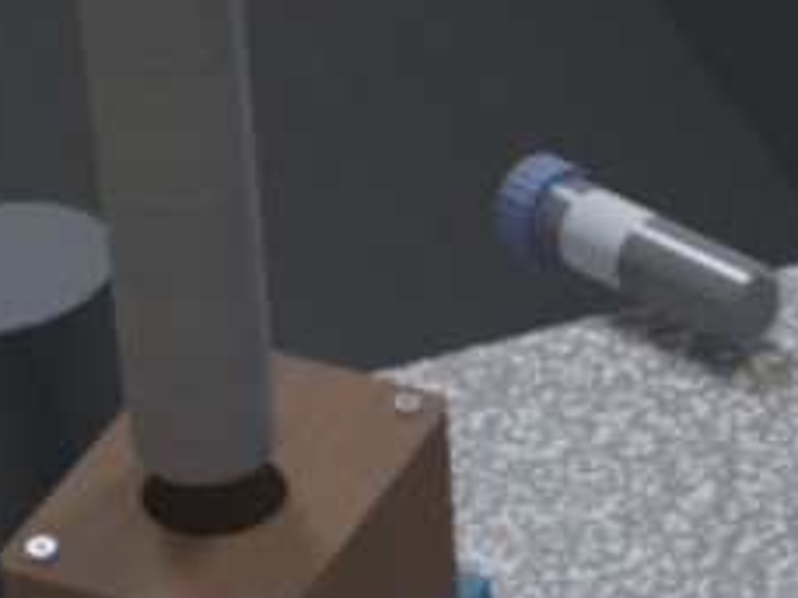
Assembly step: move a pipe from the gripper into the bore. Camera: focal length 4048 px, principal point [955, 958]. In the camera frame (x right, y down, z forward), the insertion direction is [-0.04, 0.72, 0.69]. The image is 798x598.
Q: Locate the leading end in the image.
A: [204, 437]
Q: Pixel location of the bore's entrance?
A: [214, 492]
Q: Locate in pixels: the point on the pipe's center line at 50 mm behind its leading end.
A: [176, 158]
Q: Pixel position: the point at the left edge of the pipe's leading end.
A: [131, 443]
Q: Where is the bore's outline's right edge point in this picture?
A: [288, 485]
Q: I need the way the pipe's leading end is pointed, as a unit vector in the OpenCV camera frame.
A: [-0.06, 0.69, 0.72]
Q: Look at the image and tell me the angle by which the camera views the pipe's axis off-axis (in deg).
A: 51°
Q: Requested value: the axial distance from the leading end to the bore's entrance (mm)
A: 7.1 mm
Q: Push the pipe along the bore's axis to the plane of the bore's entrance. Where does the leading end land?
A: [208, 476]
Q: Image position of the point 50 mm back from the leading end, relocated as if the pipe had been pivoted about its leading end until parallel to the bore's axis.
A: [171, 147]
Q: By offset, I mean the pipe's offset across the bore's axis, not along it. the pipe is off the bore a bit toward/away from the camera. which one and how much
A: away, 4.1 mm
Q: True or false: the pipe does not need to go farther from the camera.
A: True
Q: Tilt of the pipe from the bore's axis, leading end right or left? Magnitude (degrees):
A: Left, 1°
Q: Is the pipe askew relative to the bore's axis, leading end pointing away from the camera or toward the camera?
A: Away
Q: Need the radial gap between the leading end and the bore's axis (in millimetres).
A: 4.2 mm
